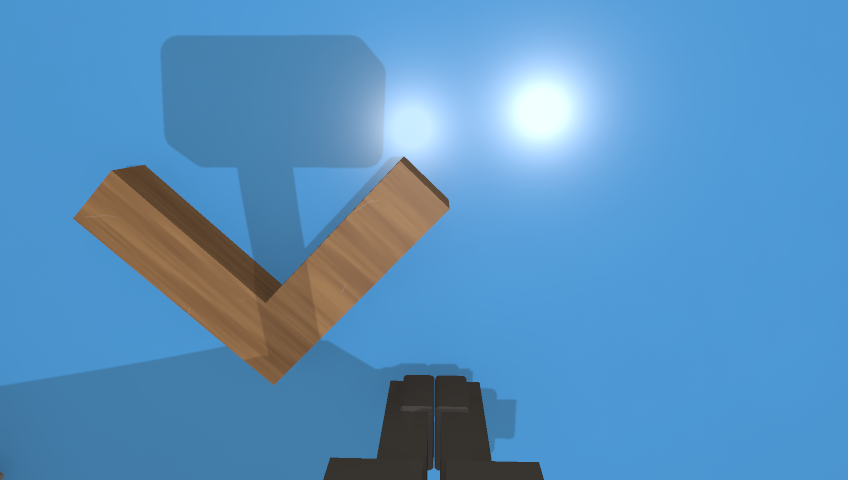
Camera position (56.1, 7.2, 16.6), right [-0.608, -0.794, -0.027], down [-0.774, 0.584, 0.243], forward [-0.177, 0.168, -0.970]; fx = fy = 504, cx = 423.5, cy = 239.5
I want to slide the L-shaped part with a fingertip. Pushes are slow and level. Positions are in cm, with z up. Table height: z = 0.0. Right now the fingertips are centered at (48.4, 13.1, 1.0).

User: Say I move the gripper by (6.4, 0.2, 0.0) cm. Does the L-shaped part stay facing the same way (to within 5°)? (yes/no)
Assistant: no

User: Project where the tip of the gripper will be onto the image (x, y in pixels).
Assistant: (310, 265)

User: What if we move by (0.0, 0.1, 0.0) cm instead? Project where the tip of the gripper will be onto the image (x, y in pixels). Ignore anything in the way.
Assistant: (432, 405)

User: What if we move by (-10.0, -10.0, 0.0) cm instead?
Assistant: (835, 457)
